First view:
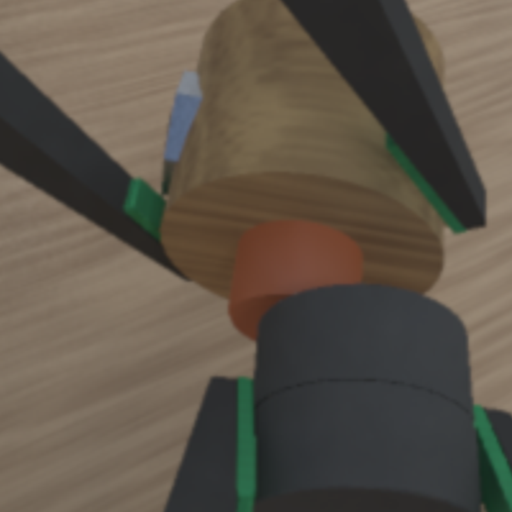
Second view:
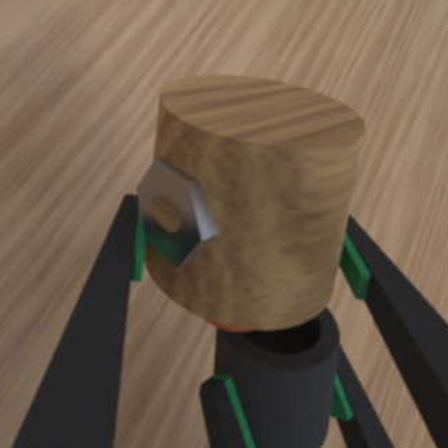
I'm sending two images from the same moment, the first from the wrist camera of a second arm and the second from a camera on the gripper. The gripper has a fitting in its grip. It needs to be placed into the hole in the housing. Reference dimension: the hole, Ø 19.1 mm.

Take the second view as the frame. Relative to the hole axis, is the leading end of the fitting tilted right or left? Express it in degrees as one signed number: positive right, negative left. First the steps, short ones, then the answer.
Leading end at x=230, y=302
30 mm back along its center line: x=249, y=179
If it were straight, that would be at x=239, y=178
The difference has a component of 9.5 px right
At about 4.8 px/mm, that's 9.5 / 4.8 = 2.0 mm
Its tail end leans asin(2.0 / 30) = 4° that way, so its leading end points left
Answer: -4
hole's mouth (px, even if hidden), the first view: x=361, y=335
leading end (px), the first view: x=291, y=324
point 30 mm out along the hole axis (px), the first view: x=360, y=152
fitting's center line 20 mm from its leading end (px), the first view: x=305, y=202
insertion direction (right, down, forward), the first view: [-0.07, 0.75, -0.66]
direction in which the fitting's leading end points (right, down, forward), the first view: [-0.13, 0.77, -0.63]
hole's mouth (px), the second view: x=277, y=319
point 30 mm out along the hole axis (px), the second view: x=289, y=198
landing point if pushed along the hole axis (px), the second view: x=229, y=317
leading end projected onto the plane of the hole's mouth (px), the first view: x=290, y=351
